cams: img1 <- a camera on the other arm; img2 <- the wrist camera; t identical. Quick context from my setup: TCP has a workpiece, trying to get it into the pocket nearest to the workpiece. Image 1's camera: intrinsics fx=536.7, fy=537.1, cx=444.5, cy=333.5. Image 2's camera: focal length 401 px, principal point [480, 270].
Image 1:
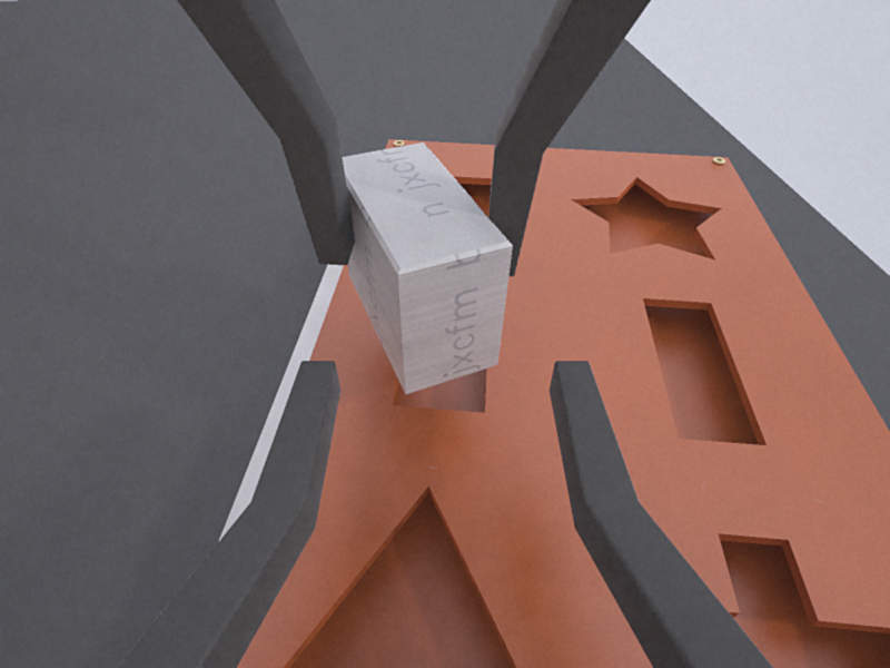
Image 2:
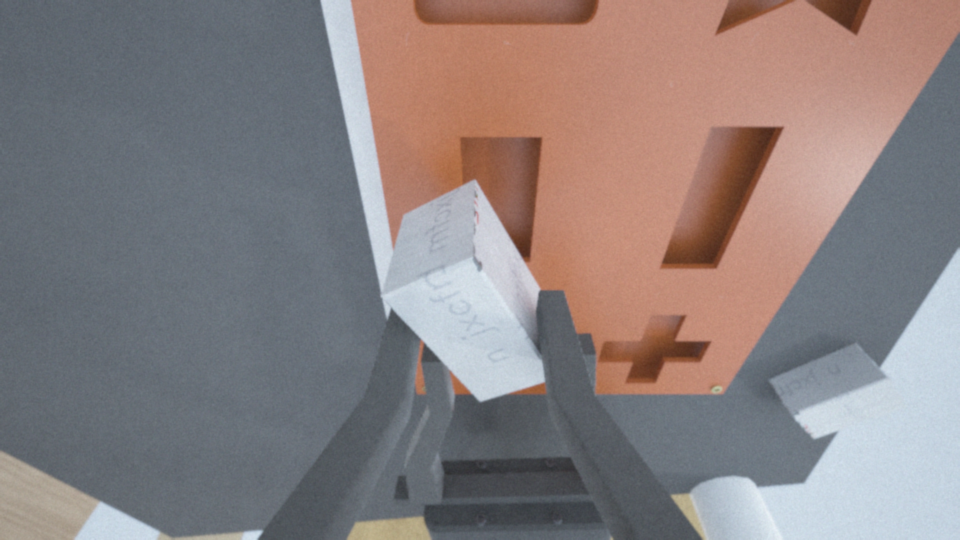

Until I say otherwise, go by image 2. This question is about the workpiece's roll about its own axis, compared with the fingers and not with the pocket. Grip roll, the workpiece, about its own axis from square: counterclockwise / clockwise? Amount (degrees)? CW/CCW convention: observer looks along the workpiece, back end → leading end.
28.3° counterclockwise

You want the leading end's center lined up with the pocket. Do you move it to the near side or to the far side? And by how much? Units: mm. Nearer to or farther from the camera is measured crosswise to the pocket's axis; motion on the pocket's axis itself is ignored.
6.9 mm to the near side

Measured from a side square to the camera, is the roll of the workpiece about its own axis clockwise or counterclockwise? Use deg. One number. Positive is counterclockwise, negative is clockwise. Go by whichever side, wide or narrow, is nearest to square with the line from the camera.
28.9

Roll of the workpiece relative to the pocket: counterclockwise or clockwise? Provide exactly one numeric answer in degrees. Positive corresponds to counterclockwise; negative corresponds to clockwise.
28.3

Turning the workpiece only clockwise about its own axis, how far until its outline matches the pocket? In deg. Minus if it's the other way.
28.3
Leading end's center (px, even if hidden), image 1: [417, 318]
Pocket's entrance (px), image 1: [446, 344]
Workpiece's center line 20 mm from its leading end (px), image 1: [415, 254]
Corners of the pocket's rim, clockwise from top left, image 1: [414, 289], [490, 294], [485, 412], [391, 405]
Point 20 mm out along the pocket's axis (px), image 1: [447, 289]
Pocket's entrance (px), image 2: [499, 206]
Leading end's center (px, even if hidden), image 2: [477, 254]
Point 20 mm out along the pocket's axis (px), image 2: [501, 242]
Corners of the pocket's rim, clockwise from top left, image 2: [460, 136], [542, 136], [530, 262], [464, 262]
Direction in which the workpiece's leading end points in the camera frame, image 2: [0.00, -0.63, 0.78]
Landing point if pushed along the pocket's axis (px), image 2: [477, 225]
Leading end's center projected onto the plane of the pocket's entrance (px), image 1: [418, 361]

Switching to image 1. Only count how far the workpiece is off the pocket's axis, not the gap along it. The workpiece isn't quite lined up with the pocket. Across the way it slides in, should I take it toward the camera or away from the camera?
away

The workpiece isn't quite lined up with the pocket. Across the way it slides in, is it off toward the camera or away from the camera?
toward
